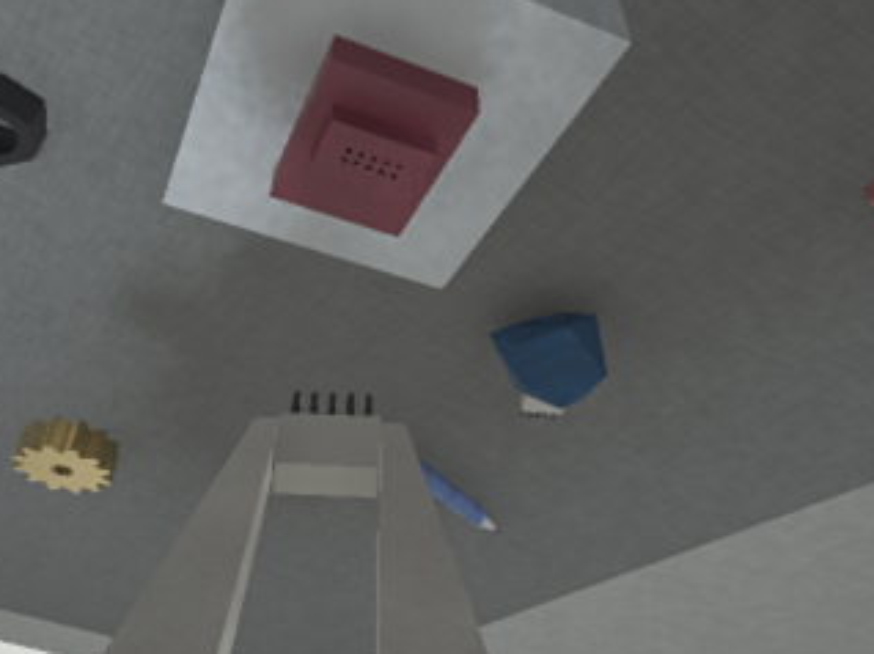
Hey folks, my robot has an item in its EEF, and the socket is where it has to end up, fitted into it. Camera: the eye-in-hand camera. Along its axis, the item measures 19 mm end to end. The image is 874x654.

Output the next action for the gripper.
Swing the item's rear end 15.7° farther from the camera, pivoting on its leading end. Twist it 21.1° clockwise, as seen from its rear end. Move the item 3.7 mm right and 4.2 mm farther from the camera. Then slide it straight in.
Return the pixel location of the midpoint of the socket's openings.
(371, 163)
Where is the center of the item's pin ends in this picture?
(332, 401)
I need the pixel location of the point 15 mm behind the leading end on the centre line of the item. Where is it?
(327, 460)
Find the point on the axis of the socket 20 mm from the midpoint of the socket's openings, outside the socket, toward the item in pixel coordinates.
(366, 218)
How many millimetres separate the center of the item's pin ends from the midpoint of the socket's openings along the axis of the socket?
74.5 mm
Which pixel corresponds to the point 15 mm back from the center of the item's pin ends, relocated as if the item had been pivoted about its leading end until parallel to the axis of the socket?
(325, 474)
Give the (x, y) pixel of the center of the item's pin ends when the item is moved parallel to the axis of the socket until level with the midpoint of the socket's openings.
(358, 150)
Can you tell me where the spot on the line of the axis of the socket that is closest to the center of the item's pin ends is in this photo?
(350, 414)
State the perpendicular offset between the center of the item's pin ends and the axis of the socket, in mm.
5.6 mm
